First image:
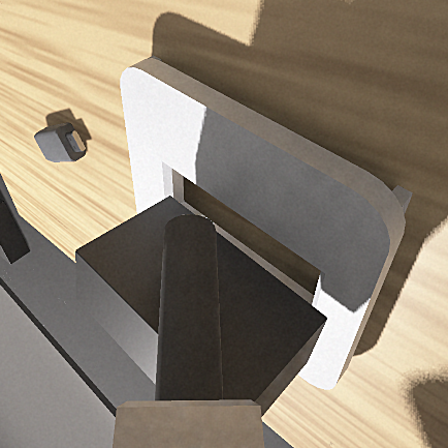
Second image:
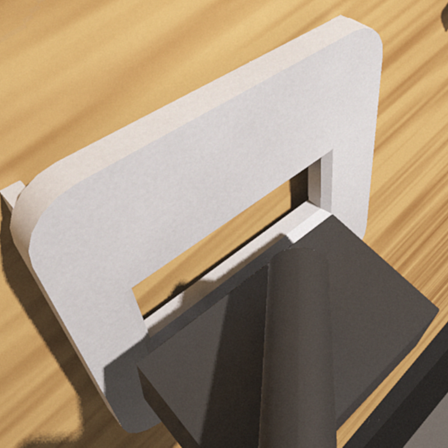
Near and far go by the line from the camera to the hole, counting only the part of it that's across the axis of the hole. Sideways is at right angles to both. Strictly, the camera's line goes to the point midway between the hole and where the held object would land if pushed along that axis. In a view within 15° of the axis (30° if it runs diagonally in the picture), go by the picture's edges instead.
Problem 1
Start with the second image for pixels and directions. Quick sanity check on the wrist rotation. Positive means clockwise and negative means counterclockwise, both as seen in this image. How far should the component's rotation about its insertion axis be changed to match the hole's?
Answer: -2°
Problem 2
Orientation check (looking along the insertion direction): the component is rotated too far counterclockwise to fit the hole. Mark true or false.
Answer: False
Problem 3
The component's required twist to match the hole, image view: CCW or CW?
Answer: CCW
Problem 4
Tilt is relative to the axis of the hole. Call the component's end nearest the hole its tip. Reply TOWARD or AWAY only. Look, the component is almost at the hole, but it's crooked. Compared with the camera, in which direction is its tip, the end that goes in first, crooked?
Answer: TOWARD
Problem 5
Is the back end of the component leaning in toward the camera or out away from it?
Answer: away
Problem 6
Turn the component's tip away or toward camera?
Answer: away
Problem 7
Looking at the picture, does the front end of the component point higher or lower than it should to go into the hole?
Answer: higher
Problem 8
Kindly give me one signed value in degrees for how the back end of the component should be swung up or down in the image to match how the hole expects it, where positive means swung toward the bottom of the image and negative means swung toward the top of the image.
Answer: -3°
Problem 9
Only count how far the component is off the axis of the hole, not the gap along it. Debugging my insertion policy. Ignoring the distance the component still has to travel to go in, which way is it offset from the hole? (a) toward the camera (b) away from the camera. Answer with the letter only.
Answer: a
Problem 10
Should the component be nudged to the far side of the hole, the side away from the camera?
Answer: Yes
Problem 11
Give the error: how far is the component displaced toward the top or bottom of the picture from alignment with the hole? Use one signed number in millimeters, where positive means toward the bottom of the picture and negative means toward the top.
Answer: +8 mm
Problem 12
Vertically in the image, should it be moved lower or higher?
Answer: Higher
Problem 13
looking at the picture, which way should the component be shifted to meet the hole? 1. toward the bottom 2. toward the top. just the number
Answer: 2
